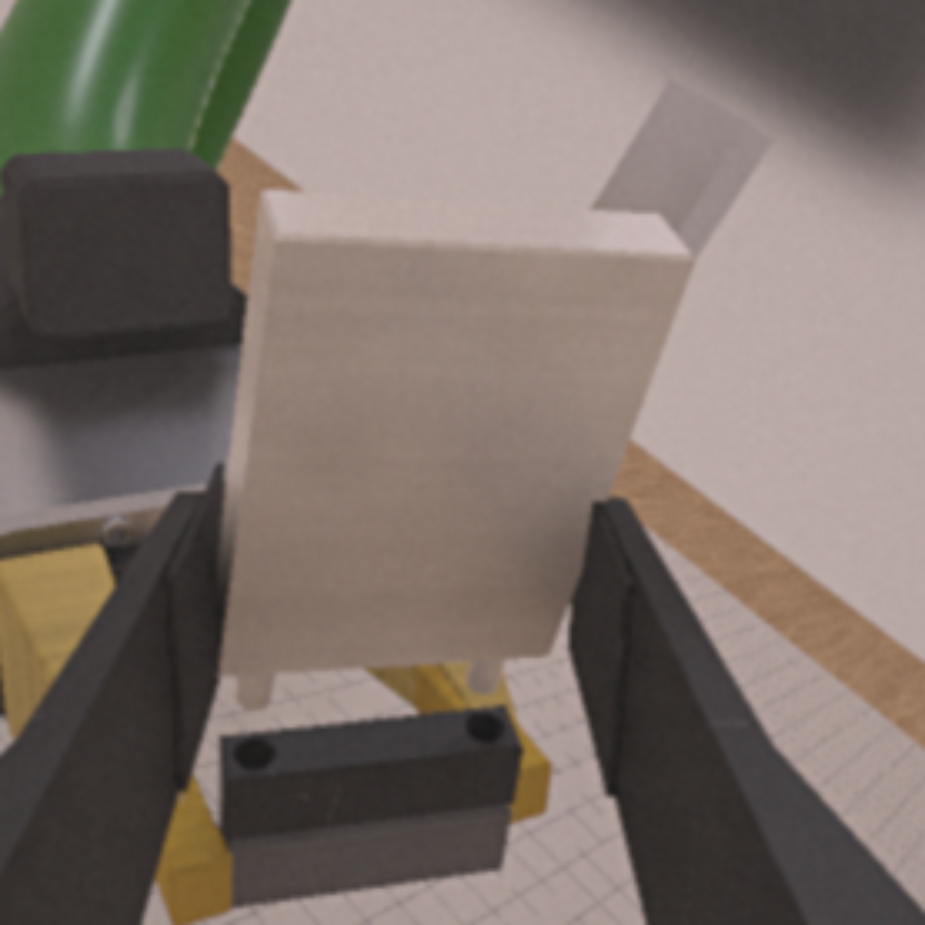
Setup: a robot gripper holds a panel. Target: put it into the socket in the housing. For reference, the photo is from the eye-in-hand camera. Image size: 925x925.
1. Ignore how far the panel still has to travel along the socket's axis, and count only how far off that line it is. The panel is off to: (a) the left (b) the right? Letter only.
a
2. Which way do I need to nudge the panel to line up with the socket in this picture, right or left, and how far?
Right, 0.7 mm
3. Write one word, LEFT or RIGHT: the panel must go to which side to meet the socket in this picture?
RIGHT
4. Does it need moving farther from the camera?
No.
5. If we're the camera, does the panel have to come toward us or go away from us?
toward us
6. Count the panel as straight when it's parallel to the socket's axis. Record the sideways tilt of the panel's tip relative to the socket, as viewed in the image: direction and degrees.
Left, 6.0°
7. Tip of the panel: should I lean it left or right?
Right.
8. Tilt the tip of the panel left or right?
Right
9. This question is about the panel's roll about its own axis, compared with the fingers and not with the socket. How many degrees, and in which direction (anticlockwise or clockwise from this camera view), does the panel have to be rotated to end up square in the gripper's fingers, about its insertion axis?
13.8°, clockwise
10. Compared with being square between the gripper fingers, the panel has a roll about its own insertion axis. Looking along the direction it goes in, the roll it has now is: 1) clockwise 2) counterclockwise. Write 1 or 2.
2
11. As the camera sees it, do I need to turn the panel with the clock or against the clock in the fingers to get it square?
with
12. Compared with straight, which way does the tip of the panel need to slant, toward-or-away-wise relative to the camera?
Toward the camera
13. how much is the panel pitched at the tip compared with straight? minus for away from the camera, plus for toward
-5.3°
